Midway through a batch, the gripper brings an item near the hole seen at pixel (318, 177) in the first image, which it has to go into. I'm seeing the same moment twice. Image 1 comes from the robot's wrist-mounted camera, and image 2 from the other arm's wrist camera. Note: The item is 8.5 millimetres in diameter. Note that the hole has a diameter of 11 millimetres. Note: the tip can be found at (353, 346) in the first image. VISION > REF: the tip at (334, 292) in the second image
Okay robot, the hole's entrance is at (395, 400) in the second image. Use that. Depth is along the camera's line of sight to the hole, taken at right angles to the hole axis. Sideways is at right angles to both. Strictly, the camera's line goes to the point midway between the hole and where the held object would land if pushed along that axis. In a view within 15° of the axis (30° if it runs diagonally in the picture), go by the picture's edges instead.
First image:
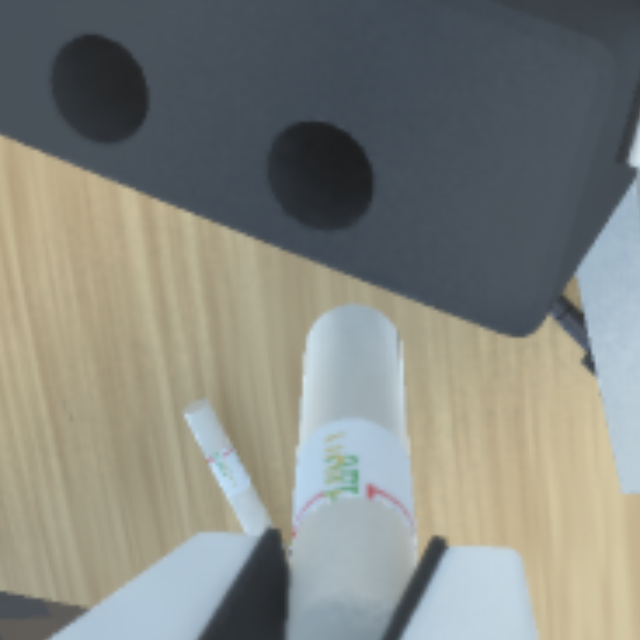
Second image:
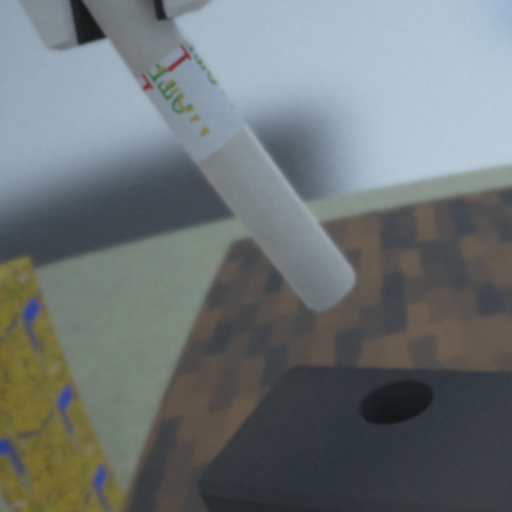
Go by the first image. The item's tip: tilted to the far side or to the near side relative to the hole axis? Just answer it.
Far side
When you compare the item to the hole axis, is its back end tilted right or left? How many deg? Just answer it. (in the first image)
Right, 11°
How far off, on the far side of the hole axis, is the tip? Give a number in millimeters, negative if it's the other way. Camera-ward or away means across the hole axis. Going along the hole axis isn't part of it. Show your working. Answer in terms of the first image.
The first image: tip at (353, 346), hole at (318, 177)
The second image: tip at (334, 292), hole at (395, 400)
Let g be the gap along the axis, d the offset away from the first image's camera, and s the offset to the right in the first image
s ≈ 12.8 mm
In the first image it looks 8.0 mm out along the axis: 0.52 g + 0.85 d - 0.06 s = 8.0
In the second image it looks 17.5 mm out along the axis: 0.85 g + 0.28 d + 0.45 s = 17.5
Solving: g = 13.0 mm, d = 2.3 mm
Final answer: 2.3
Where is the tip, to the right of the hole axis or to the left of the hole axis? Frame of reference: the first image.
Right
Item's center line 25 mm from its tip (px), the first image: (353, 456)
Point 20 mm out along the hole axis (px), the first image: (231, 261)
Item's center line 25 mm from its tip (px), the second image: (232, 159)
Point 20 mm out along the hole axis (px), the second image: (362, 273)
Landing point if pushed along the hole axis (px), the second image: (355, 368)
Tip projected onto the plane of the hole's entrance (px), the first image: (402, 286)
